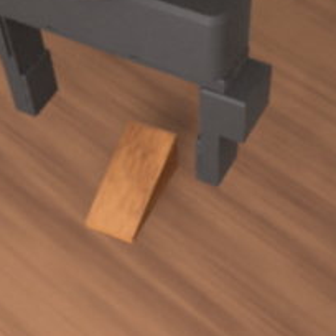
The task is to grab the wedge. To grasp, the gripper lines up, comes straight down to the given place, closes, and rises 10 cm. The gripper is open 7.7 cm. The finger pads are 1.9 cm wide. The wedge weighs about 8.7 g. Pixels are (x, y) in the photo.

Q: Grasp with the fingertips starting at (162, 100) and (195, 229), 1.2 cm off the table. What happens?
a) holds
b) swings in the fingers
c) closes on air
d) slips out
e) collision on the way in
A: d
